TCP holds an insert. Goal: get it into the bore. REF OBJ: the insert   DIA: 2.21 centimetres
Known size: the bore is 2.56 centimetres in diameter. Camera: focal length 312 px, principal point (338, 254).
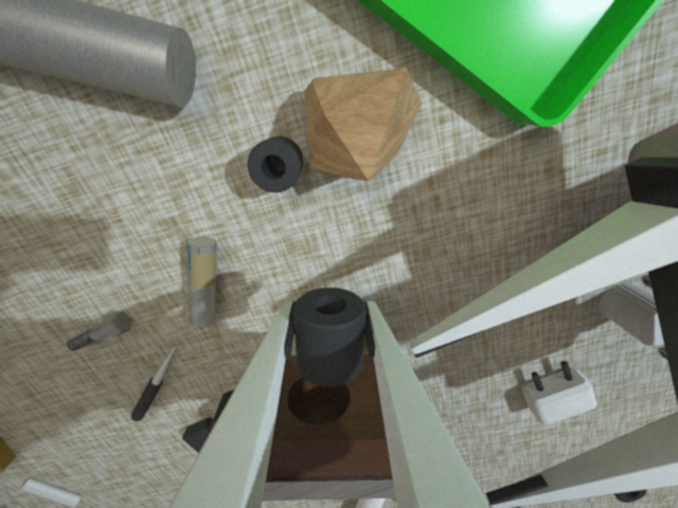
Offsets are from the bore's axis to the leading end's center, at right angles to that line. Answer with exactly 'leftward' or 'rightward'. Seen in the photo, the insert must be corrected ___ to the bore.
leftward
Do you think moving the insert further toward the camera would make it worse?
Yes
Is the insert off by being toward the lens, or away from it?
Toward the lens, 11.5 mm.
